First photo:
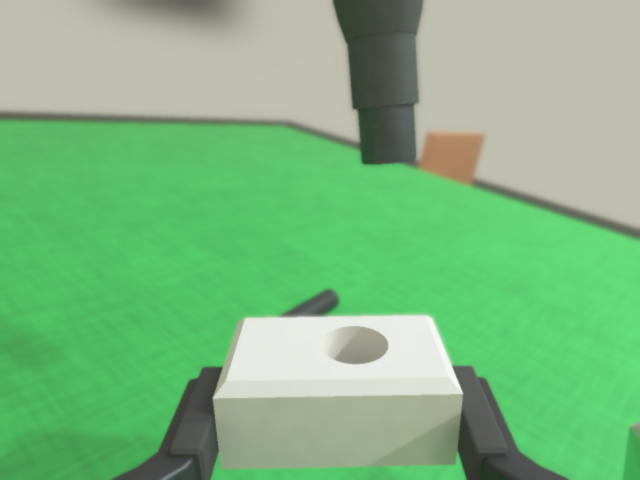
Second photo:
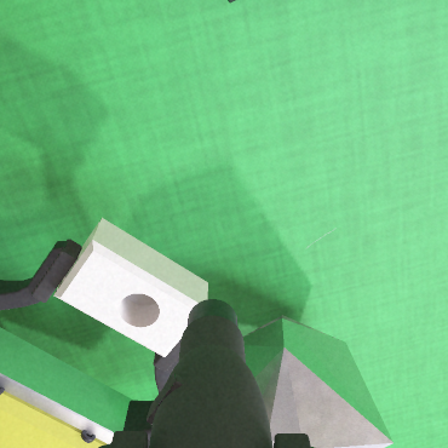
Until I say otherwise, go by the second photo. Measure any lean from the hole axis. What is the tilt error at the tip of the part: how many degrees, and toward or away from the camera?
9° away from the camera
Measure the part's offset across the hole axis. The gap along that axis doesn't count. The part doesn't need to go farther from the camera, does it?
Yes, it does.
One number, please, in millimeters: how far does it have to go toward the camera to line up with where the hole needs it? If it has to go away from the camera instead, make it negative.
-19.2 mm
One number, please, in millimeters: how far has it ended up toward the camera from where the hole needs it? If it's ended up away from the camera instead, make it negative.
+19.2 mm
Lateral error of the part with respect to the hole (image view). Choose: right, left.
Right
